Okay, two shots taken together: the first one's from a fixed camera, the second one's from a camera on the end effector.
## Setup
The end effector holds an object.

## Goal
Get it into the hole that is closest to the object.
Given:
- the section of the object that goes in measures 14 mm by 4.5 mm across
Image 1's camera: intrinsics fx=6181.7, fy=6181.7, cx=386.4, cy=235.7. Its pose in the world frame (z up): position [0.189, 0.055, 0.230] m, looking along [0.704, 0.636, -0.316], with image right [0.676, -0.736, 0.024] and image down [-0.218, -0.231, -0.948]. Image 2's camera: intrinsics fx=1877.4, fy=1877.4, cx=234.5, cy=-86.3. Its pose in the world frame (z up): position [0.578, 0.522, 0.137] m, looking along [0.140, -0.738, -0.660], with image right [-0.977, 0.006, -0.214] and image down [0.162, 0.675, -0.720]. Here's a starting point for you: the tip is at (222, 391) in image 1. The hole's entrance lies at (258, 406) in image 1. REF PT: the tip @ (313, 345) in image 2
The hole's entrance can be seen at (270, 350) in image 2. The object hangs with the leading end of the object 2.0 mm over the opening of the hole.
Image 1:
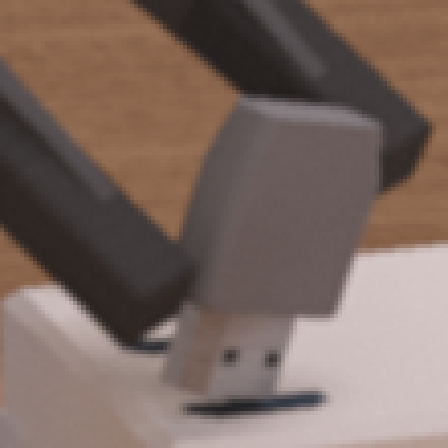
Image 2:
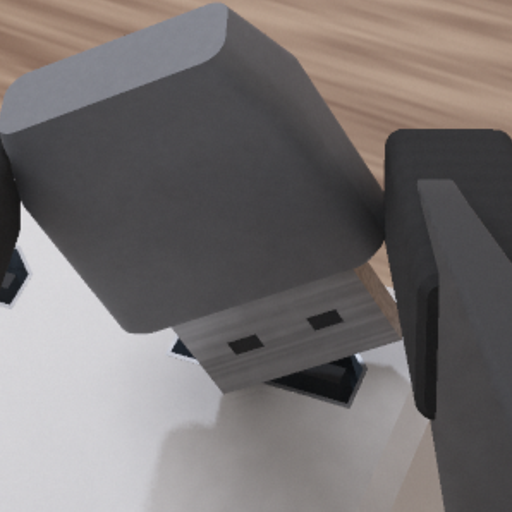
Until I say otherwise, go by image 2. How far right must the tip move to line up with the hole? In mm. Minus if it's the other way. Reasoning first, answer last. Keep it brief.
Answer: Tip at (313, 345), hole at (270, 350)
Gap along the axis ≈ 2.0 mm
Pushed straight in, it lands at (318, 361)
Its miss has a component of 41.9 px right
Scale that way ≈ 13.83 px/mm
Offset = 41.9 / 13.83 = 3.0 mm
Answer: -3.0
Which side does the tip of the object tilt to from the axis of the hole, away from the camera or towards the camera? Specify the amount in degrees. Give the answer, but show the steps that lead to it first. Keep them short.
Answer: If it were straight, the object would be seen about 36° from end-on
It's seen about 48° from end-on
Its top leans 48 - 36 = 12° away from the camera, so its tip points towards the camera
Answer: towards, 12°
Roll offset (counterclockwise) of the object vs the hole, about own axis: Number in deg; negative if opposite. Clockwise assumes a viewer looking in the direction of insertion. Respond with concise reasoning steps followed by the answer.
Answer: Across its tip, its midline runs from (227, 371) to (402, 317)
Matched to the hole, that would run from (237, 338) to (395, 352)
So it's rolled about 25° counterclockwise
Answer: 25
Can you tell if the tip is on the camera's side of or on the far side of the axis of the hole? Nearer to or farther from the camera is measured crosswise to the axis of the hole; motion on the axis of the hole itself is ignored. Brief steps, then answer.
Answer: Image 2: tip at (313, 345), hole at (270, 350)
Image 1: tip at (222, 391), hole at (258, 406)
Let g be the gap along the axis, d the offset away from image 2's camera, and s the offset to the right in image 2
s ≈ 3.0 mm
In image 2 it looks -0.7 mm out along the axis: 0.59 g + 0.81 d - 0.01 s = -0.7
In image 1 it looks 1.4 mm out along the axis: 0.94 g - 0.17 d - 0.3 s = 1.4
Solving: g = 2.0 mm, d = -2.3 mm
Answer: camera's side
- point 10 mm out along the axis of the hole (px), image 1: (259, 309)
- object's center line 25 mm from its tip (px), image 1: (298, 149)
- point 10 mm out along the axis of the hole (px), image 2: (241, 268)
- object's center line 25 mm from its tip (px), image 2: (140, 107)
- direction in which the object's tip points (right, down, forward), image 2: [0.47, 0.73, 0.50]
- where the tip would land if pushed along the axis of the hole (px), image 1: (222, 410)
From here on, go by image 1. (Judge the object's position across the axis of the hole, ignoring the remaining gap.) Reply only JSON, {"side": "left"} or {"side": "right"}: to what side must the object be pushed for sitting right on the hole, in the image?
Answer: {"side": "right"}
